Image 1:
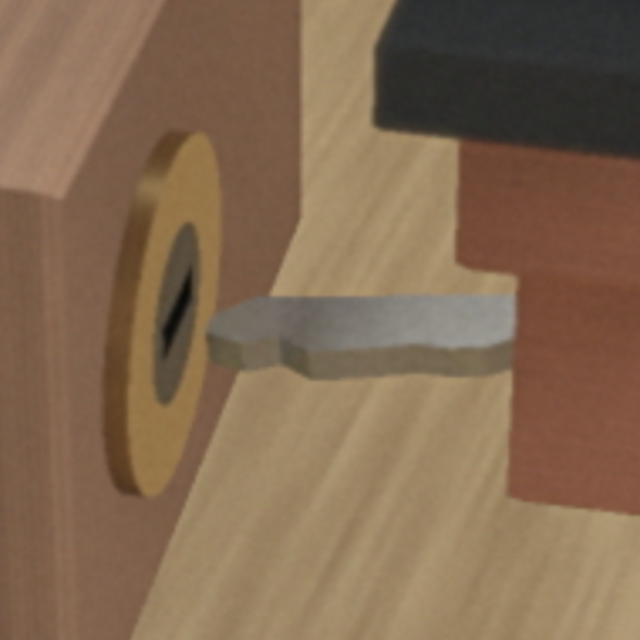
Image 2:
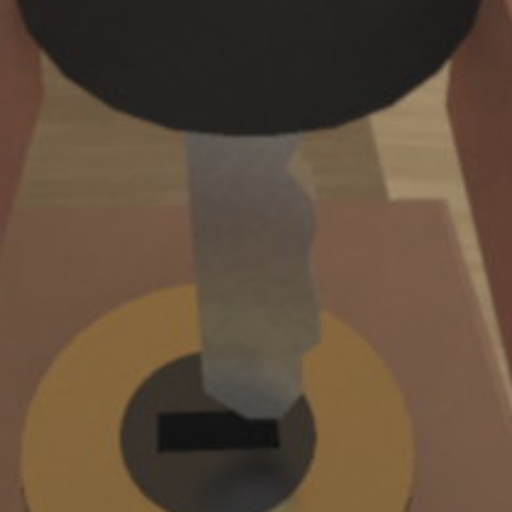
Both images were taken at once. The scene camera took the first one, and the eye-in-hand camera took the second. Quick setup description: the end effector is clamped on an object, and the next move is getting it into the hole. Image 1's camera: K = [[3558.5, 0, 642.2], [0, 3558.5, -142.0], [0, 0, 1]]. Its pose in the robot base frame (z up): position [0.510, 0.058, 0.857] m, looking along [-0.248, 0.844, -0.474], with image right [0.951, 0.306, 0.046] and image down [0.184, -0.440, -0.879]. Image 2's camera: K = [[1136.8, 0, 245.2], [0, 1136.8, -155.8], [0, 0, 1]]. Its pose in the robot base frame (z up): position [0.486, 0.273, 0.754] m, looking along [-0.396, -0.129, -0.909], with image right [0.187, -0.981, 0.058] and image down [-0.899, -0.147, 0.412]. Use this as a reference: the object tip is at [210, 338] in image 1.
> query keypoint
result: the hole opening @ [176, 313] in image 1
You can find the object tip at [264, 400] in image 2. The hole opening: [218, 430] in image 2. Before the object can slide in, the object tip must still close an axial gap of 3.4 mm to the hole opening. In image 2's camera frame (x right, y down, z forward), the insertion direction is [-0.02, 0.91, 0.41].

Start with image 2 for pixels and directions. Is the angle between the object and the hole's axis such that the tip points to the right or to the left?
Right

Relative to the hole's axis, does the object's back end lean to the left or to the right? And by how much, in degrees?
Left, 3°

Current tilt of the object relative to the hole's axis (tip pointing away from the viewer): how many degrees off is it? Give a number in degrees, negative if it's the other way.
7

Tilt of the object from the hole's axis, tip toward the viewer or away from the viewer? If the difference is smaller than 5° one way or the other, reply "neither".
Away

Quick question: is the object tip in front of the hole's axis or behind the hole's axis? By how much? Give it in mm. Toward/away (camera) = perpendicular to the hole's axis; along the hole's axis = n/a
In front, 0.2 mm

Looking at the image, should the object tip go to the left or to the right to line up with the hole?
Left

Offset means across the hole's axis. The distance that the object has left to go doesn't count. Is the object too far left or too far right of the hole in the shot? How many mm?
Right, 3.1 mm

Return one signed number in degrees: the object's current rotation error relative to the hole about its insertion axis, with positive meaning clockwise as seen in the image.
4

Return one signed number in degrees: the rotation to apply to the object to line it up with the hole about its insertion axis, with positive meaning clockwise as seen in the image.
-4

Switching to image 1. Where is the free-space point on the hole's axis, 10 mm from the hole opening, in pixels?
[307, 329]

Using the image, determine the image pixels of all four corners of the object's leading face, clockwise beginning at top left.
[211, 315], [215, 345], [208, 361], [205, 332]

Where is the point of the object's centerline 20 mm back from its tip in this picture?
[476, 337]

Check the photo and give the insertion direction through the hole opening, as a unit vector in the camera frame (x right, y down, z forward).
[-0.99, -0.11, 0.10]

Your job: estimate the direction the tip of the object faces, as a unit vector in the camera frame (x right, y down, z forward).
[-0.99, 0.02, 0.11]

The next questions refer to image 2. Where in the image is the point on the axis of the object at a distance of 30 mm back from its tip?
[252, 73]

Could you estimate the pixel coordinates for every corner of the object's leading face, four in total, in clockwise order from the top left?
[247, 383], [280, 383], [281, 417], [246, 417]

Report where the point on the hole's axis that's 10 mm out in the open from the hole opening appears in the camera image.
[219, 326]

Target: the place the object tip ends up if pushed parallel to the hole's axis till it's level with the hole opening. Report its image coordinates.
[262, 434]

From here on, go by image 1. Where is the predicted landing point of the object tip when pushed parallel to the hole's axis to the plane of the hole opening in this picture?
[165, 333]
